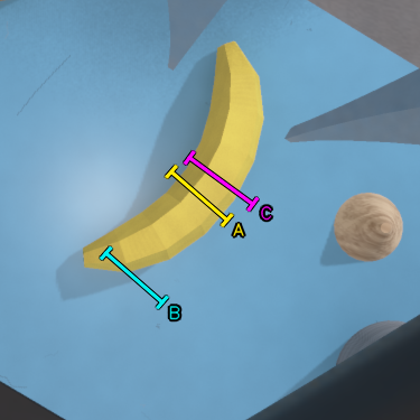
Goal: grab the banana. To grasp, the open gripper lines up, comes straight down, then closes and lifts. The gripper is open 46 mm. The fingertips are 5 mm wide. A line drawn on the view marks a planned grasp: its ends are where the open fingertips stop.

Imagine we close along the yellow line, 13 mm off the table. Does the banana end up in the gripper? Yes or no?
Yes
